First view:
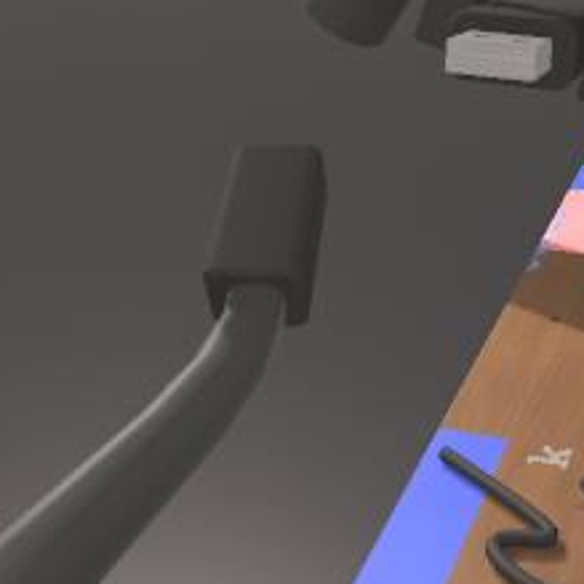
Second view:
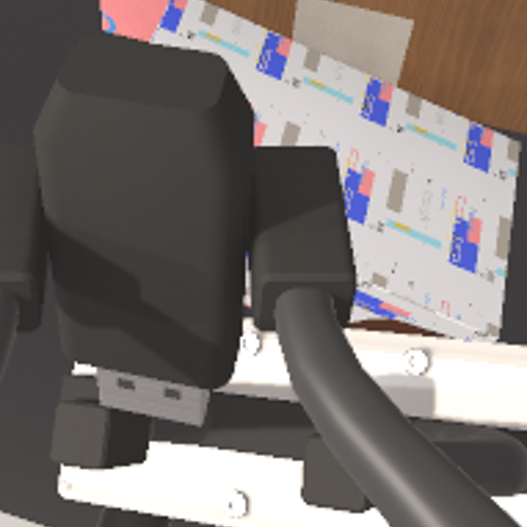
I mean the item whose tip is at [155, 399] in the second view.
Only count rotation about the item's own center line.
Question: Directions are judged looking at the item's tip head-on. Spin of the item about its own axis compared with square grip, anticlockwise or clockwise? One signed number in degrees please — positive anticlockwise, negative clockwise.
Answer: 14
